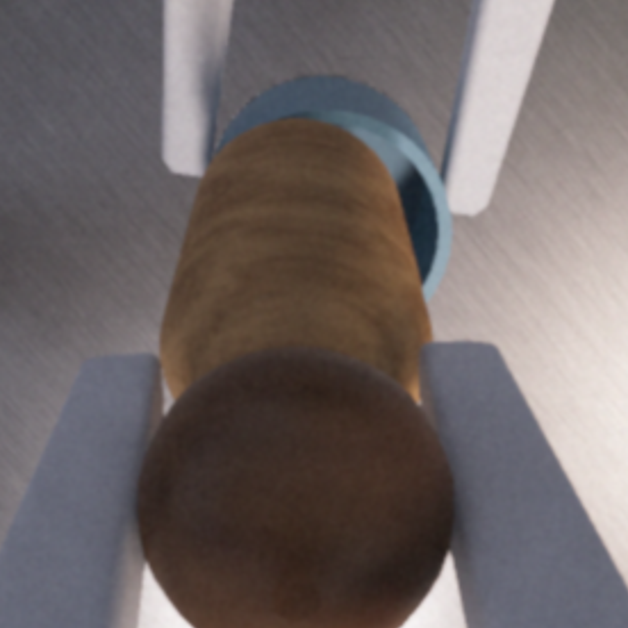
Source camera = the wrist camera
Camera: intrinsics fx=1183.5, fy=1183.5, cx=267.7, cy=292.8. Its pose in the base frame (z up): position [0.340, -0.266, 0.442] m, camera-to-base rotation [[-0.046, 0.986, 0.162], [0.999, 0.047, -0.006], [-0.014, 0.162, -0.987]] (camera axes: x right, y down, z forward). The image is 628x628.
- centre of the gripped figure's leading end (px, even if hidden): (296, 218)
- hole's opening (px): (324, 235)
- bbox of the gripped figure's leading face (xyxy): [197, 121, 395, 309]
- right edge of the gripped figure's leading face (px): (395, 214)
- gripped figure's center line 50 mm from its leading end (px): (295, 434)
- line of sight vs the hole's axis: 18°

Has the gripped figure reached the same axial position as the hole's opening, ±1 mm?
no
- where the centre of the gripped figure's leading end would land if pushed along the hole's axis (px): (296, 203)

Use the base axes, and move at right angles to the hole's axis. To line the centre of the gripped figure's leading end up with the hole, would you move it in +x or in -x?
+x

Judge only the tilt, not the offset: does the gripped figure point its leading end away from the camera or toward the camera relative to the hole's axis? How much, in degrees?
toward, 1°

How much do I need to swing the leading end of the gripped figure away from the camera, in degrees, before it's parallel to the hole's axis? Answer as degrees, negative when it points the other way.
1

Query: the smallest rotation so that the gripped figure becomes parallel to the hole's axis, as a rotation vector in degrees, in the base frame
[0, -1, 0]

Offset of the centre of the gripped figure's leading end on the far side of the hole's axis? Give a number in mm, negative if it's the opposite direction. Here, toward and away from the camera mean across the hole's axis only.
-4.1

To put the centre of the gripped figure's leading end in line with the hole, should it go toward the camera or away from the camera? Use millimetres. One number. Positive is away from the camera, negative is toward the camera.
4.1

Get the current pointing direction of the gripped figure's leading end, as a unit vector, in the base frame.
[-0.22, 0.00, -0.98]

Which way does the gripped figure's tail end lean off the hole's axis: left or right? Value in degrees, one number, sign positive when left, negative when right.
0

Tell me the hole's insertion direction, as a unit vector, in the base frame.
[-0.20, 0.00, -0.98]
